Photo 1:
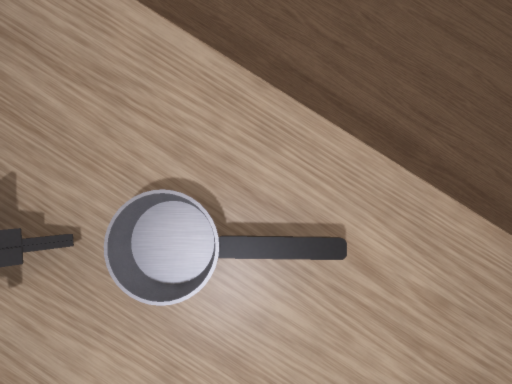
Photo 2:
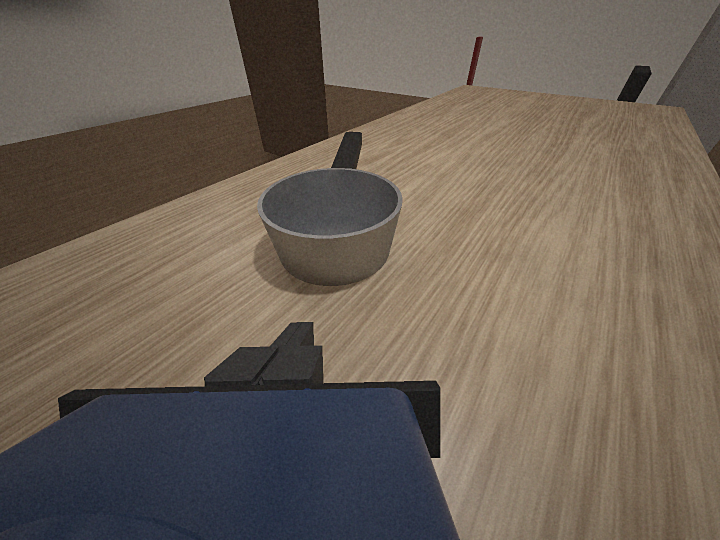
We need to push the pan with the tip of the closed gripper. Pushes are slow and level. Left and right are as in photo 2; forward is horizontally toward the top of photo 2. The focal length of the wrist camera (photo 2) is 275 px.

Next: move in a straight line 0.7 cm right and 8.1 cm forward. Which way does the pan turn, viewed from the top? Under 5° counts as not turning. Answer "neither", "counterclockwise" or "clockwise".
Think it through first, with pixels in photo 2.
The push goes from [303, 340] to [326, 255].
In photo 2, it goes mostly up.
The center of mass is at [335, 221]. Projected to the push's height, it's at [336, 228].
The push's line passes through the center of mass.
Pushing up, through the center of mass, slides it with almost no turn.
Answer: neither
